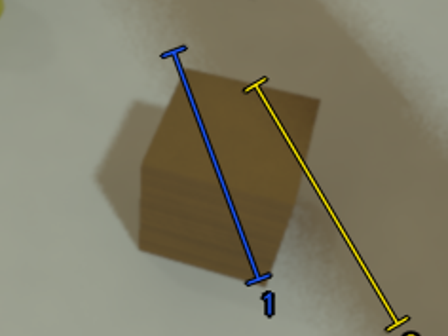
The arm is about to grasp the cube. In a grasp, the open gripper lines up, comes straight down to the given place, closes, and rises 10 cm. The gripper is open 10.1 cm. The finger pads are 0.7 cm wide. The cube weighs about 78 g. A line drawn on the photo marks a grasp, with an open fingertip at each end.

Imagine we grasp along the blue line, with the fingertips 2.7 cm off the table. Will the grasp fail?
No.
